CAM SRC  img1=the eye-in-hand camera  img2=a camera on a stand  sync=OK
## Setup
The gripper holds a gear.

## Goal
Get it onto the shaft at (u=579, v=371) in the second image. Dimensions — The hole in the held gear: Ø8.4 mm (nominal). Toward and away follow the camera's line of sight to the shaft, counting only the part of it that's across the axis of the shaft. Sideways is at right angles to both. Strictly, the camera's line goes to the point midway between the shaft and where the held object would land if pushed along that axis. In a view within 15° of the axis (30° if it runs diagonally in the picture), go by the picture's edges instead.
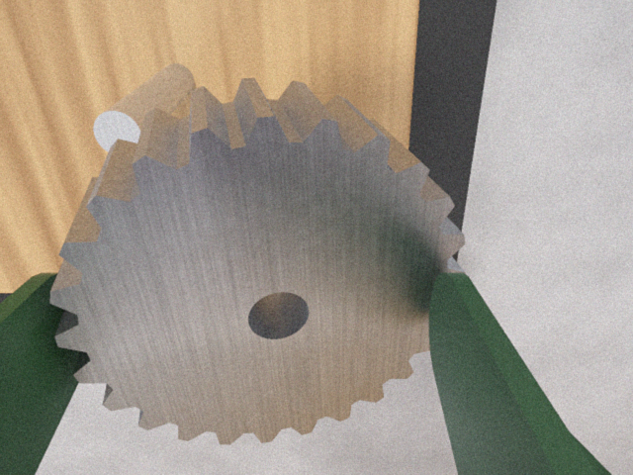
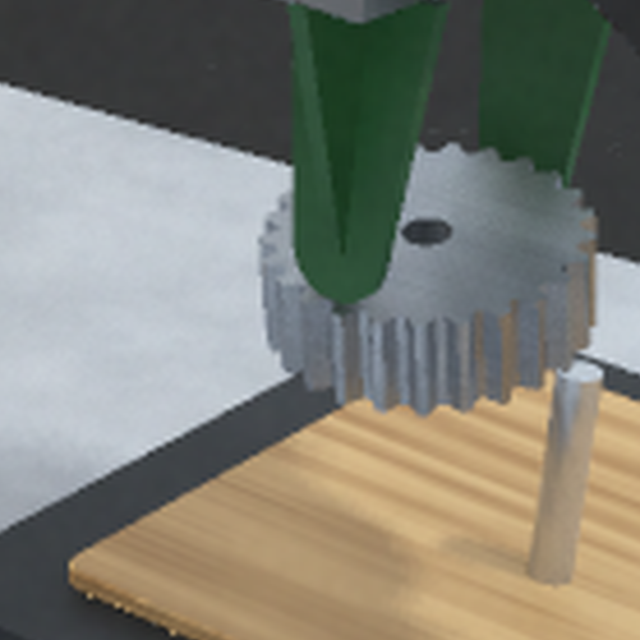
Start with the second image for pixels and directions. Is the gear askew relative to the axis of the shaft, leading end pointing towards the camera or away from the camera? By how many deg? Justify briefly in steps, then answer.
Leading end at [430, 318]
10 mm back along its center line: [428, 268]
If it were straight, that would be at [436, 263]
The difference has a component of 4.5 px towards the camera
At about 2.35 px/mm, that's 4.5 / 2.35 = 1.9 mm
Its tail end leans asin(1.9 / 10) = 11° that way, so its leading end points away from the camera
So: Away, 11°

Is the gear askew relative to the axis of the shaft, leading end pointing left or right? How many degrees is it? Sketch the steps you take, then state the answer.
Leading end at [430, 318]
10 mm back along its center line: [428, 268]
If it were straight, that would be at [436, 263]
The difference has a component of 7.5 px left
At about 6.05 px/mm, that's 7.5 / 6.05 = 1.2 mm
Its tail end leans asin(1.2 / 10) = 7° that way, so its leading end points right
So: Right, 7°

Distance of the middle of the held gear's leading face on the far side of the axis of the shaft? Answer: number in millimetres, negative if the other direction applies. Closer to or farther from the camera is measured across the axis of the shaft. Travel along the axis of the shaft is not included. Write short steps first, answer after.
The second image: leading end at [430, 318], shaft at [579, 371]
The first image: leading end at [262, 247], shaft at [117, 134]
Let g be the gap along the axis, d the offset away from the second image's camera, and s the offset to the right in the second image
s ≈ -26.2 mm
In the second image it looks 5.2 mm out along the axis: 0.91 g + 0.41 d + 0.01 s = 5.2
In the first image it looks -3.3 mm out along the axis: 0.49 g + 0.86 d - 0.1 s = -3.3
Solving: g = 12.2 mm, d = -13.9 mm
So: -13.9
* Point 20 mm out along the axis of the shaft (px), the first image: [63, 183]
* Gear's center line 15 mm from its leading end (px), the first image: [276, 305]
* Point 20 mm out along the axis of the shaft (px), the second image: [595, 264]
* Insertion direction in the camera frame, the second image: [-0.06, 0.90, 0.43]
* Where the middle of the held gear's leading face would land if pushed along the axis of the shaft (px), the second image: [421, 385]
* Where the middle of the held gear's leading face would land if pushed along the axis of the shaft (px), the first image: [268, 212]

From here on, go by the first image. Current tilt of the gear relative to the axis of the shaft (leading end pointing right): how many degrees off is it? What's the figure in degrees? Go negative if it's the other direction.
-11
